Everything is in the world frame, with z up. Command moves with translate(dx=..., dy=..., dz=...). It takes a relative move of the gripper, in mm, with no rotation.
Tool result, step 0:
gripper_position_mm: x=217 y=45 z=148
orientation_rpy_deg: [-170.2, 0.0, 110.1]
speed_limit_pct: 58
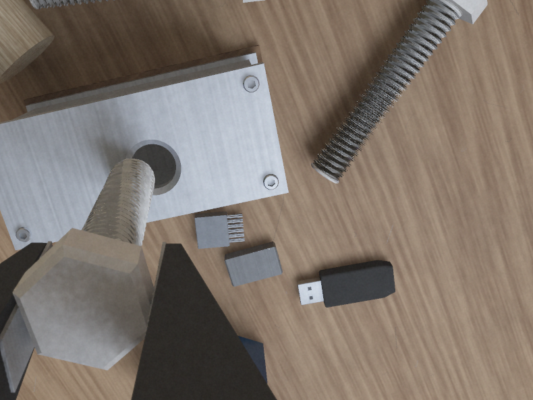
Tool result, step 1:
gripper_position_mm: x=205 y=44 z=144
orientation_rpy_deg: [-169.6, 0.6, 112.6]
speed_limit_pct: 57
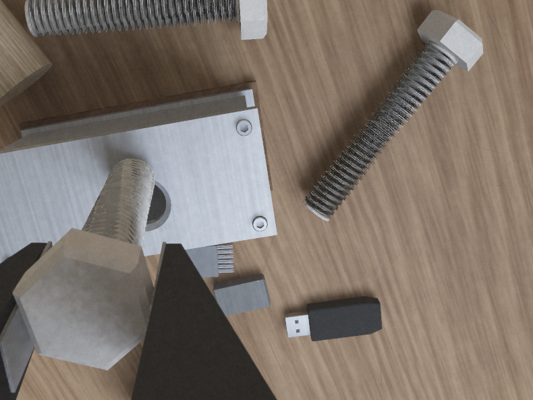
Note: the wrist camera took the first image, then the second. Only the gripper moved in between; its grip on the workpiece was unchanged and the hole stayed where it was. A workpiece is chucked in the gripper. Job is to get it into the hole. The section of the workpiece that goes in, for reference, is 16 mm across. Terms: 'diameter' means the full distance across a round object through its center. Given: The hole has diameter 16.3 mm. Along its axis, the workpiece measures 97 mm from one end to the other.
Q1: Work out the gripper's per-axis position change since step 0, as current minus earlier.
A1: x=-12 y=-1 z=-4
